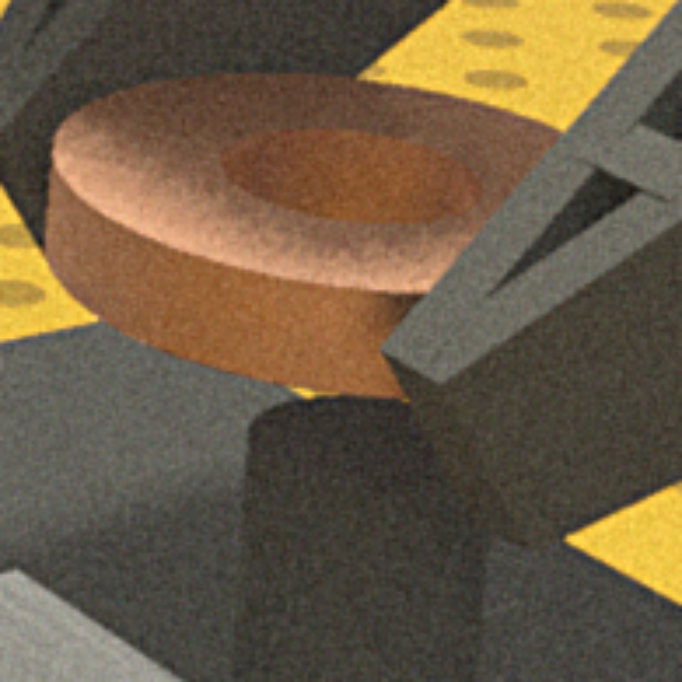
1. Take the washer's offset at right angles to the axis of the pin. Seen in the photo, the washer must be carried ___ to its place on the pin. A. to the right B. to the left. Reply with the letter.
A
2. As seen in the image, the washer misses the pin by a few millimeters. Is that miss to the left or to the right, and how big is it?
To the left, 2.6 mm
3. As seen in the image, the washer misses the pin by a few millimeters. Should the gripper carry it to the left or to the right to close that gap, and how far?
To the right, 2.6 mm
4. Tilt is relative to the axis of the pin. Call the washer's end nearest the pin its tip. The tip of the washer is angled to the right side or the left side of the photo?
It is angled to the left side.
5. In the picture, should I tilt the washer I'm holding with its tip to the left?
No
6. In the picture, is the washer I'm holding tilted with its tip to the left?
Yes
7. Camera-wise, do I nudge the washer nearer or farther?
farther
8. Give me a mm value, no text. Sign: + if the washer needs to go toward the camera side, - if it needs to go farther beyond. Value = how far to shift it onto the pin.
-1.6
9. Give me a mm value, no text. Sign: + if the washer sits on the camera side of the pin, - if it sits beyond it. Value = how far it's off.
1.6
